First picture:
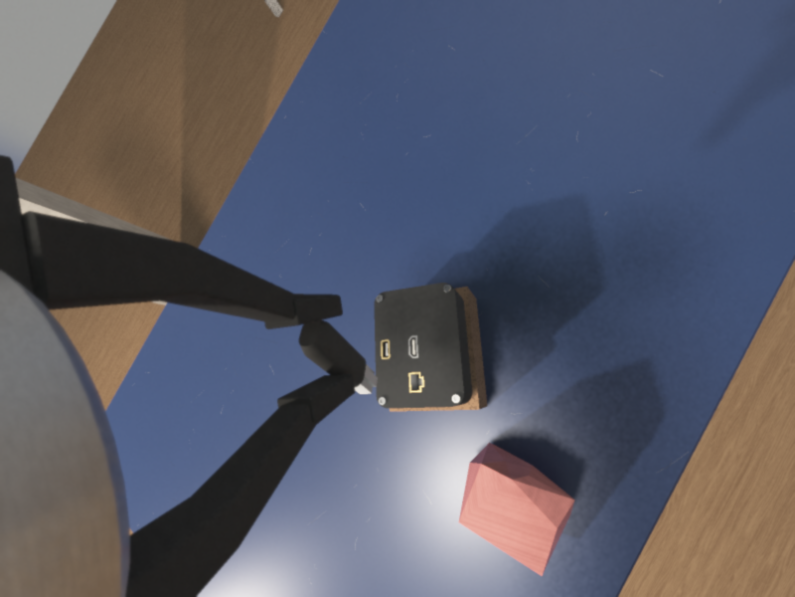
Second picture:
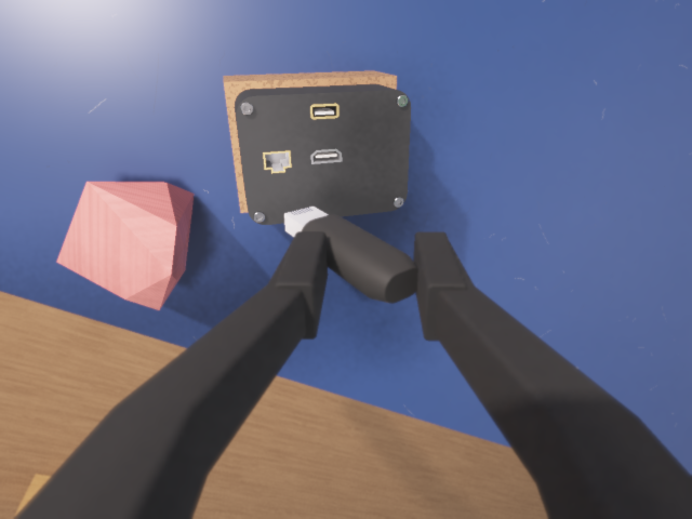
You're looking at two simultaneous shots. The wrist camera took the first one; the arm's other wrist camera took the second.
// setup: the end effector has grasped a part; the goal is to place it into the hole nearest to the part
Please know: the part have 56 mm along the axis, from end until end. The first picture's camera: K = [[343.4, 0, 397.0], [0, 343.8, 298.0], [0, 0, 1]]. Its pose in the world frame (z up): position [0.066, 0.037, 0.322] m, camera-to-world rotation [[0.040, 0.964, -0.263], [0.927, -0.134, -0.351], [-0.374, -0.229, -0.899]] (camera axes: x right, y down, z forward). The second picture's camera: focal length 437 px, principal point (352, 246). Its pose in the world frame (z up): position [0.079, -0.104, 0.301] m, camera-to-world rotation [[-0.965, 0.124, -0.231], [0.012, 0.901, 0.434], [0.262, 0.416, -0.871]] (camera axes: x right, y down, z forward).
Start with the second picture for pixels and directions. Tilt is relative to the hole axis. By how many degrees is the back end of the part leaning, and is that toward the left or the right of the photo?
18.7°, toward the right.
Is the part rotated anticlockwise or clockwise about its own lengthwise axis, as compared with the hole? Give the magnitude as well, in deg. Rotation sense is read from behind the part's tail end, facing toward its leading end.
0.0°
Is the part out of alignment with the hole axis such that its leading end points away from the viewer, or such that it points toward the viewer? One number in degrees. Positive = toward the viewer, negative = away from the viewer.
7.7
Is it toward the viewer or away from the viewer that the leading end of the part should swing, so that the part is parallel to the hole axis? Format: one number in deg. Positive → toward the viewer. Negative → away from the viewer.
-7.7
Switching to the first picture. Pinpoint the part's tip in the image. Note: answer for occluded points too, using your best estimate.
(367, 383)
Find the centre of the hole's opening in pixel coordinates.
(415, 382)
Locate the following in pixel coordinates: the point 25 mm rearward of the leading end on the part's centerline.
(345, 363)
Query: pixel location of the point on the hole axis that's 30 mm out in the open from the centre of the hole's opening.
(400, 381)
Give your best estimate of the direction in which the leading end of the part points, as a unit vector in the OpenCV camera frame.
[0.35, 0.55, 0.76]
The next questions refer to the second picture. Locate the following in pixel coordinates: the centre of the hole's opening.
(277, 160)
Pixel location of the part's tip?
(299, 218)
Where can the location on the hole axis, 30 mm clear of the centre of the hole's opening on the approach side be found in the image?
(284, 176)
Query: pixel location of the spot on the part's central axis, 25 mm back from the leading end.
(338, 243)
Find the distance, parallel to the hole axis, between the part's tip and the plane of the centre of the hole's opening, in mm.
79.2 mm
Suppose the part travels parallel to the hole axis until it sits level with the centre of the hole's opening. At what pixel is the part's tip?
(275, 162)
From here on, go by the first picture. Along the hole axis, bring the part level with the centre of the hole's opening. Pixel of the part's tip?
(416, 383)
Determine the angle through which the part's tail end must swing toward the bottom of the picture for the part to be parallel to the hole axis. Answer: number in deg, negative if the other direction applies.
20.2
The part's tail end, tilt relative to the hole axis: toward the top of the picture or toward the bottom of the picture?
Up
